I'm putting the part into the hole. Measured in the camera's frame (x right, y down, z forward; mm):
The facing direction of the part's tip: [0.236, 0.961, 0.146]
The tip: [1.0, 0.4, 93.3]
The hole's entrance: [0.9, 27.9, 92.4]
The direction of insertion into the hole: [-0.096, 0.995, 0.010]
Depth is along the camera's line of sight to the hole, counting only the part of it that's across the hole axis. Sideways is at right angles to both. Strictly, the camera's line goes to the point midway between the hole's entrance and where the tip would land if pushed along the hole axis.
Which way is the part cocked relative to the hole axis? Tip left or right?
right
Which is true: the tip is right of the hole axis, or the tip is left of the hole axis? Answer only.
left
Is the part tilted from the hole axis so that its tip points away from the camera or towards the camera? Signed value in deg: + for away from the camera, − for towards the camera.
9
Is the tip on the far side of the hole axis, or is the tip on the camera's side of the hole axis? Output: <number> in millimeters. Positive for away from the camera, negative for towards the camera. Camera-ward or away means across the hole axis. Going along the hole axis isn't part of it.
1.1
